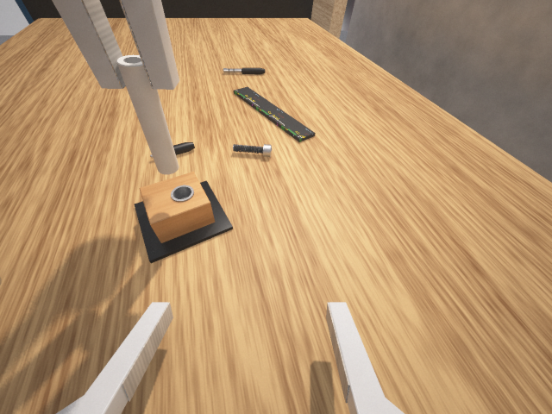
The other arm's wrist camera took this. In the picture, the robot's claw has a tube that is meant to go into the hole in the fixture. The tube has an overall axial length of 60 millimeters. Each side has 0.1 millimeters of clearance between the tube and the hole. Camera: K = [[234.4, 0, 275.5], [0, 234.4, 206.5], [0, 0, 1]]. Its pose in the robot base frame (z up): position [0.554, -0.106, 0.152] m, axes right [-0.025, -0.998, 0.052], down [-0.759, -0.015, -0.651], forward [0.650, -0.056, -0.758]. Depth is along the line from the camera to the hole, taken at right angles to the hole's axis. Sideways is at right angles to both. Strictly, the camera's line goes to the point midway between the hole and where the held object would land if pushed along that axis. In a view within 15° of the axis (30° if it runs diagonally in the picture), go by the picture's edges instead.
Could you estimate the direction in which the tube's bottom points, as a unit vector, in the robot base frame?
[0.02, 0.05, -1.00]
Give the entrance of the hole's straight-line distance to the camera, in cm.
18.2 cm
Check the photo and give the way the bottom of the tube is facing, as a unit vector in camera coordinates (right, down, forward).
[-0.10, 0.64, 0.76]
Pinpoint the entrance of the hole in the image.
(182, 192)
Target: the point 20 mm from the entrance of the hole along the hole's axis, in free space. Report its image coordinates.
(174, 171)
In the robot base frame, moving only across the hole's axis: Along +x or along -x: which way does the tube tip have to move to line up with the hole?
+x
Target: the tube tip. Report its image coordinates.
(168, 167)
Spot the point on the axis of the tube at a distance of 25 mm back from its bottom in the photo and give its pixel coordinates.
(156, 132)
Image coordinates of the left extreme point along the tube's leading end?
(157, 170)
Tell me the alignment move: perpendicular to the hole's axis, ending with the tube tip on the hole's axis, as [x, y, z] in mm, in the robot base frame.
[4.6, -0.8, 0.0]
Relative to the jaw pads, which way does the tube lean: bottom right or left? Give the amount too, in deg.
5° left
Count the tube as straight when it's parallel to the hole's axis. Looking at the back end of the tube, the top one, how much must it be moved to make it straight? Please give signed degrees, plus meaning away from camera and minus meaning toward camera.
+2°
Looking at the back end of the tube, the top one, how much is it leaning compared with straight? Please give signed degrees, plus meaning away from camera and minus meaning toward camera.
-2°
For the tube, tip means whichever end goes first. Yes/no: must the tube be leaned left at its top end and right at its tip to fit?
yes
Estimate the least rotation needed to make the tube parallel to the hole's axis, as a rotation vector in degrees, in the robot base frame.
[-3, 1, 0]
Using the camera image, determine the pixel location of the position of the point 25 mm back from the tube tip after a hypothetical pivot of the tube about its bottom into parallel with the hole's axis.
(154, 131)
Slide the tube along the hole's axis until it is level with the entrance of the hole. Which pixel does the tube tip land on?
(179, 197)
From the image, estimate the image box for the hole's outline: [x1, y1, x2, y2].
[173, 186, 191, 199]
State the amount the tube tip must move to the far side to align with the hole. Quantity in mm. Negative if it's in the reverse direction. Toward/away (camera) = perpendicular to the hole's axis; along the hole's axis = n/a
3.8
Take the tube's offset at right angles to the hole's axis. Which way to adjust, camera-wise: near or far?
Far.
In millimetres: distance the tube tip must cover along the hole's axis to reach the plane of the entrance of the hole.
27.0 mm
